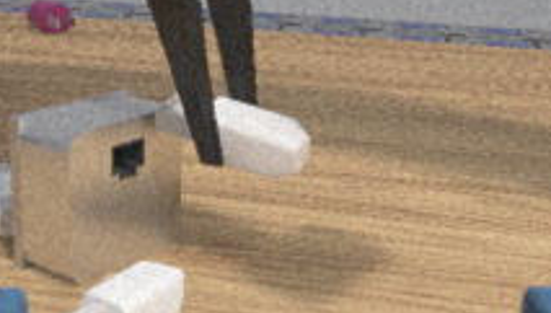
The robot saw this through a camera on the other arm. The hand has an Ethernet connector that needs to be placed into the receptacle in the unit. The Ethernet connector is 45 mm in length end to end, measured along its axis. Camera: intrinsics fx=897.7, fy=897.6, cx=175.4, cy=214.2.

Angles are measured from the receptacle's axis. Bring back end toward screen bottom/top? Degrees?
Toward screen top, 3°

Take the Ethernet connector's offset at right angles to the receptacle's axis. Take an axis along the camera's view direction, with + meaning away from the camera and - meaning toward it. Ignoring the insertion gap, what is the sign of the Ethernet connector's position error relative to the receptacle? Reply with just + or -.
+

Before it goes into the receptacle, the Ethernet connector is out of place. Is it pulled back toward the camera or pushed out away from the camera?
Pushed out

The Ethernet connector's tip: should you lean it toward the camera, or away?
away

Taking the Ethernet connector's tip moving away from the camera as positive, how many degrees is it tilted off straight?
-11°

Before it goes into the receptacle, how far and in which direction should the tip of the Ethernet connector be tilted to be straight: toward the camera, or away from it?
11° away from the camera

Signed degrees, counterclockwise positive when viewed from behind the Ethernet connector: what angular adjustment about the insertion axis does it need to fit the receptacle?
-12

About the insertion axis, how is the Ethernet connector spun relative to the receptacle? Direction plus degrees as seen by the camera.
CCW 12°

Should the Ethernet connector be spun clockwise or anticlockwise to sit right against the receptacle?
clockwise

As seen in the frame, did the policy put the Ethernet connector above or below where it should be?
Above
